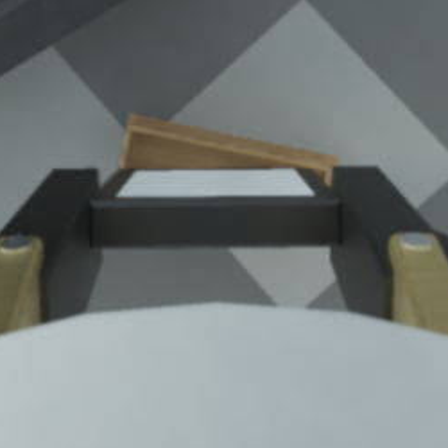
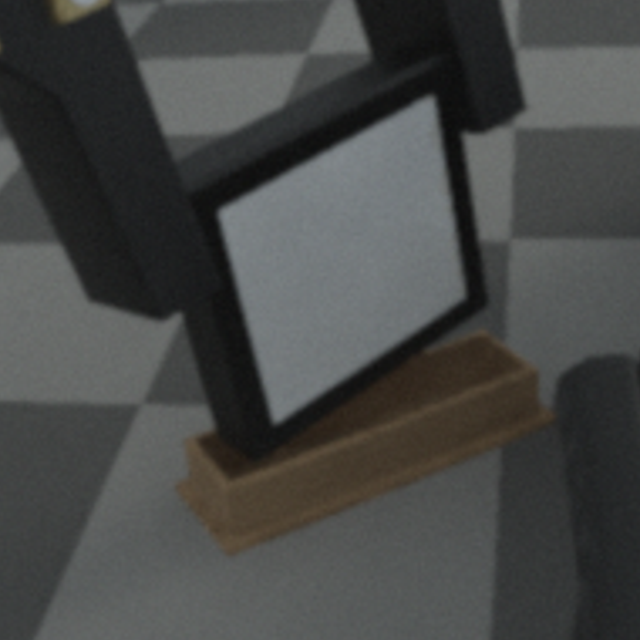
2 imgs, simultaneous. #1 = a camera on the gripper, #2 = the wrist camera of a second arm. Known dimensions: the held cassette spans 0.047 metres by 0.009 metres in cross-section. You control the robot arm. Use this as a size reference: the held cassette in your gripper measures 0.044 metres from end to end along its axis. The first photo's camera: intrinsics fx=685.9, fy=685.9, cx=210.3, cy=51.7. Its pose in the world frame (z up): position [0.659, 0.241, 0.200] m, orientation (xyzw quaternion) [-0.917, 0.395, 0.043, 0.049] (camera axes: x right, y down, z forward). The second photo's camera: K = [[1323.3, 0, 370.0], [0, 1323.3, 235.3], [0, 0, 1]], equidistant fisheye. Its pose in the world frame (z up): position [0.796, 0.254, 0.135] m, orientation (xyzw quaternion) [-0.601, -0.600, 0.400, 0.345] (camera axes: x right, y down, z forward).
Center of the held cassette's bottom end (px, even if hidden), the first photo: (215, 185)
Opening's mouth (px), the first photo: (222, 174)
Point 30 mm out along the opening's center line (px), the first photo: (207, 191)
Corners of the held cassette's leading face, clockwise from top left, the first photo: (124, 172), (306, 170), (306, 199), (124, 200)
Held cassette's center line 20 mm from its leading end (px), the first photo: (215, 200)
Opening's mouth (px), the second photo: (365, 402)
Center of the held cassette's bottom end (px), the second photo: (360, 375)
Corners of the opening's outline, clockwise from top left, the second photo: (194, 439), (482, 333), (528, 366), (230, 481)
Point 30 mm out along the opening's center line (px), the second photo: (350, 221)
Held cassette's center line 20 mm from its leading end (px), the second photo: (335, 261)
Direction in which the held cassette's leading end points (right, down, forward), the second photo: [0.17, 0.86, 0.48]
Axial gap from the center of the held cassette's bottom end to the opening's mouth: 3 mm
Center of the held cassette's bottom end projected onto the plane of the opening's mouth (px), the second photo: (361, 393)
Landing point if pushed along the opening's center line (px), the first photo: (216, 183)

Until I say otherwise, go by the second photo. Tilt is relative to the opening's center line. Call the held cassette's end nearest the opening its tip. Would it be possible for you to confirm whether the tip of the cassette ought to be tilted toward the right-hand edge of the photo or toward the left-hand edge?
It ought to be tilted toward the left-hand edge.

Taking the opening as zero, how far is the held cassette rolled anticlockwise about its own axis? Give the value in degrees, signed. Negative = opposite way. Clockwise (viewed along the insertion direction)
12

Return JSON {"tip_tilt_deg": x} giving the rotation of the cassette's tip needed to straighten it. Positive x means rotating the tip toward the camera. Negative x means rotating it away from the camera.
{"tip_tilt_deg": 3}

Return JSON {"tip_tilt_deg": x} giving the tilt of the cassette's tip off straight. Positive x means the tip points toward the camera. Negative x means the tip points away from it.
{"tip_tilt_deg": -3}

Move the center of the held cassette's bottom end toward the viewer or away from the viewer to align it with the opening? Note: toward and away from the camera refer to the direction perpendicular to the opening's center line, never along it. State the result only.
Toward

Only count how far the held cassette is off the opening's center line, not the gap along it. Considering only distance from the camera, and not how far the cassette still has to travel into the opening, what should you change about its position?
Move it closer to the camera

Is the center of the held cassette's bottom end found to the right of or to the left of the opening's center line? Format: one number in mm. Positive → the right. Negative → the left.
0
